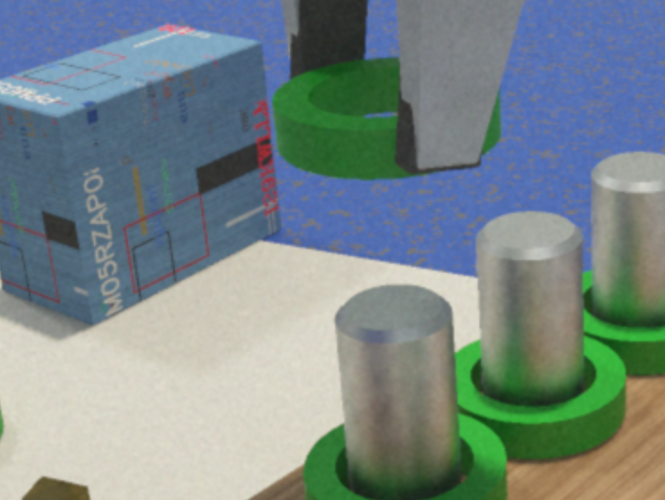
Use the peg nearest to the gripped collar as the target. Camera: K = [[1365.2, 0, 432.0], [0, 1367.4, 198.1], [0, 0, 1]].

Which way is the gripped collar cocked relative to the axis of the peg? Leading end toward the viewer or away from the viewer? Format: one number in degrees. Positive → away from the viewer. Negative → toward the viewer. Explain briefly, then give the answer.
If it were straight, the gripped collar would be seen about 70° from end-on
It's seen about 70° from end-on
Its back end leans 70 - 70 = 0°
Answer: 0
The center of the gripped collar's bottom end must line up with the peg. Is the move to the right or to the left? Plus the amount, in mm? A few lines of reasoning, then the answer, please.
Leading end at (389, 138), peg at (393, 306)
Gap along the axis ≈ 38.3 mm
Pushed straight on, it lands at (401, 303)
Its miss has a component of 8.5 px to the right
Scale that way ≈ 4.62 px/mm
Offset = 8.5 / 4.62 = 1.8 mm
Answer: 1.8 mm left
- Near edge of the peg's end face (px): (394, 330)
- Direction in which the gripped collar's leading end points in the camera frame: [0.06, 0.92, 0.39]
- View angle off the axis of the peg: 63°
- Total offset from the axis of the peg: 2.1 mm
